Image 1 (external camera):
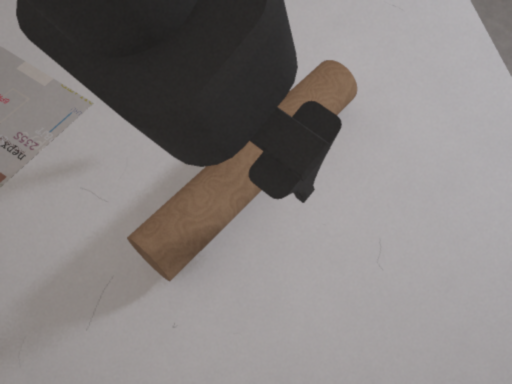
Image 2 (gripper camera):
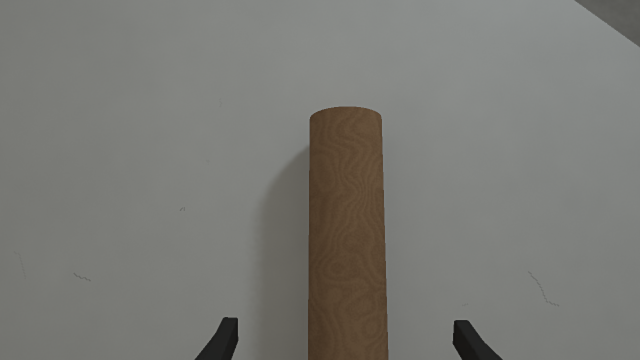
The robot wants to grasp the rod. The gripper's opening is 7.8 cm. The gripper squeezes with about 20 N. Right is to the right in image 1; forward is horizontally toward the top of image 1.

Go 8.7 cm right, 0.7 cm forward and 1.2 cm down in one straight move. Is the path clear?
No.
